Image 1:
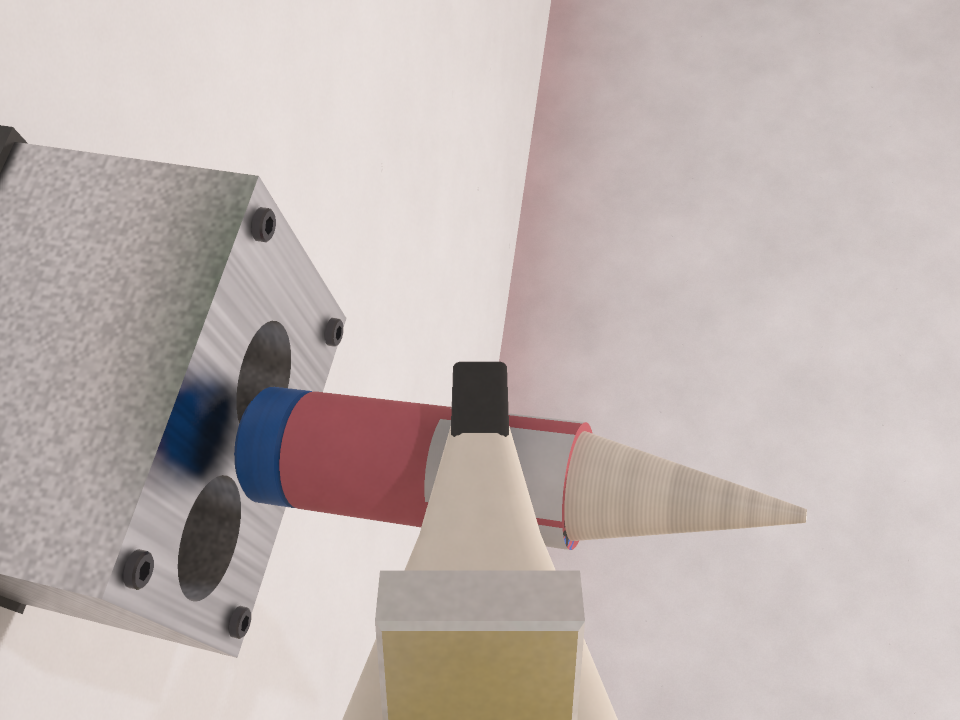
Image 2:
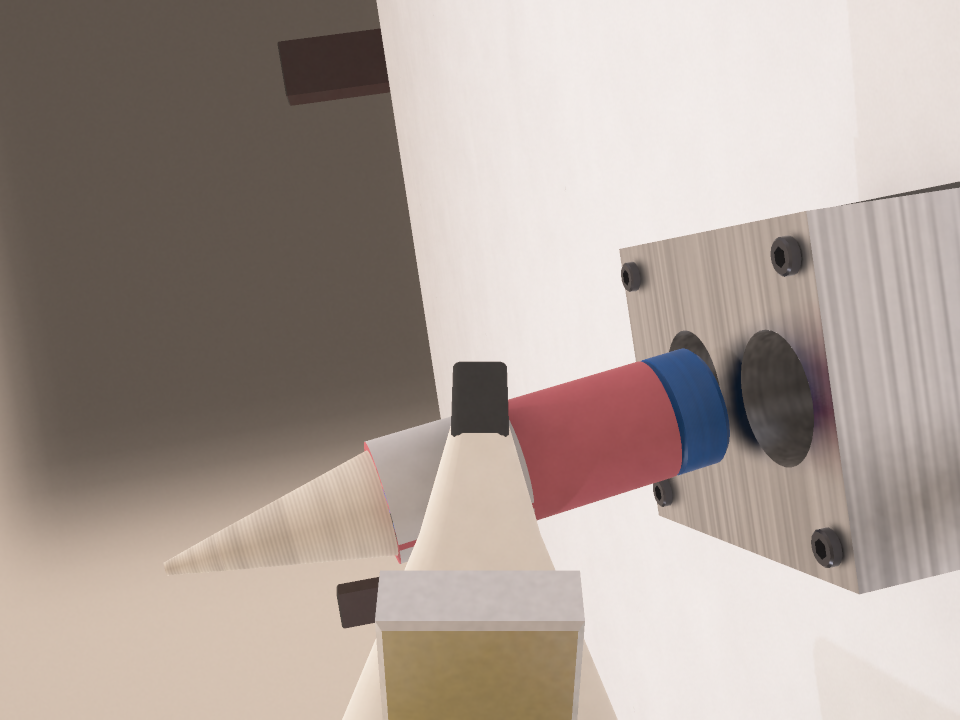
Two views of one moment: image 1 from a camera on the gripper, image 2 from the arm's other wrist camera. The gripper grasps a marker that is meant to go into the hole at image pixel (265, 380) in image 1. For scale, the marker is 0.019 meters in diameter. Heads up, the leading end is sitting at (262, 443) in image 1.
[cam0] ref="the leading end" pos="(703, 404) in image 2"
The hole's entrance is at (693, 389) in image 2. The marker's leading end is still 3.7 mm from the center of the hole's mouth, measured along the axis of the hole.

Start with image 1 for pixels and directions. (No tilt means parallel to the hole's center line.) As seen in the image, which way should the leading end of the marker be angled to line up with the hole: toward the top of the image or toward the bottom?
top
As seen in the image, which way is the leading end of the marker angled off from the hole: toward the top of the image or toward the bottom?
bottom
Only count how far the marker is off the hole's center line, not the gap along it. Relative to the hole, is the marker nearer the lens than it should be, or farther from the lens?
Nearer
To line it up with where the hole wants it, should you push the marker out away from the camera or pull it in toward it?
Push out
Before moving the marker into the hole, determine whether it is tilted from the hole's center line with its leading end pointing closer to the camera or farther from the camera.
farther
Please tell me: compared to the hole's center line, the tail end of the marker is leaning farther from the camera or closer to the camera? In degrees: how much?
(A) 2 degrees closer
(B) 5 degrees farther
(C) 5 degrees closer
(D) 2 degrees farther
C
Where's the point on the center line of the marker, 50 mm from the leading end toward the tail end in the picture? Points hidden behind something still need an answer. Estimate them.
(558, 483)
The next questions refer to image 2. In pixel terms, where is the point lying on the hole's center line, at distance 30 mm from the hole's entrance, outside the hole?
(525, 421)
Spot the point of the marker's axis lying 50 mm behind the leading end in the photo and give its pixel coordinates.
(402, 496)
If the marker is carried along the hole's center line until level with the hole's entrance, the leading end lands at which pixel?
(724, 400)
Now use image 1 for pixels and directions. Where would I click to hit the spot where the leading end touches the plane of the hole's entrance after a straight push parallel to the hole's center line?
(241, 439)
